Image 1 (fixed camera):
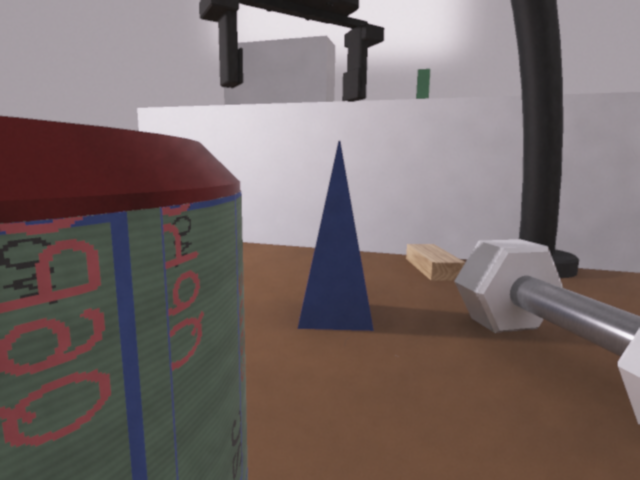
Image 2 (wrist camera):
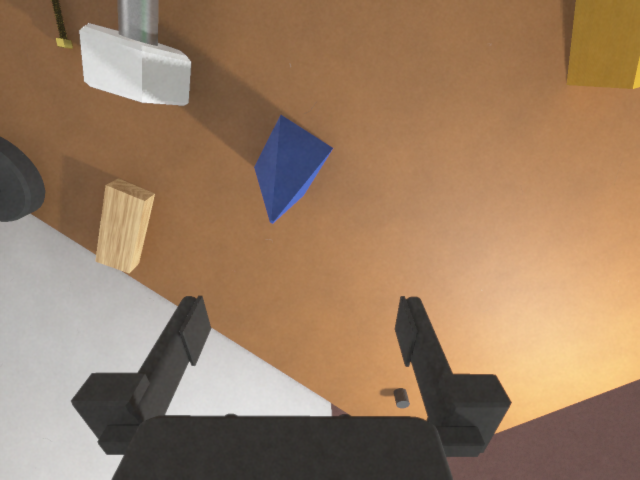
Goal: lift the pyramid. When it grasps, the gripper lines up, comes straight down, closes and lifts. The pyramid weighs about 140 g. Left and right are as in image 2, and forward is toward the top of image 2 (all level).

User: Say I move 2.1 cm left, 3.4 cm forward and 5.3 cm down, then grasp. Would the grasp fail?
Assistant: No

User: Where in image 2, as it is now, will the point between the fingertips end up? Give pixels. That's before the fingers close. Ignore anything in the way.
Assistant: [271, 208]

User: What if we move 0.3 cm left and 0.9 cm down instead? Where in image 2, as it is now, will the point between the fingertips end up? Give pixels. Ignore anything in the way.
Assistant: [297, 300]

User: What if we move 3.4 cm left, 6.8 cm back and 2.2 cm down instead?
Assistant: [258, 360]

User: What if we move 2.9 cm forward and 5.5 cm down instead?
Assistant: [305, 215]

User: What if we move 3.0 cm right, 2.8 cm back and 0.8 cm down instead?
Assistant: [356, 338]

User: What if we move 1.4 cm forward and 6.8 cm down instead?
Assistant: [307, 226]

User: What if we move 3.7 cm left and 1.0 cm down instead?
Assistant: [234, 298]

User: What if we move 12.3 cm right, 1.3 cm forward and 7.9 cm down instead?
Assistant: [478, 220]

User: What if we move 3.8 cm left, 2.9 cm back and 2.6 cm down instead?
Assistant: [247, 315]
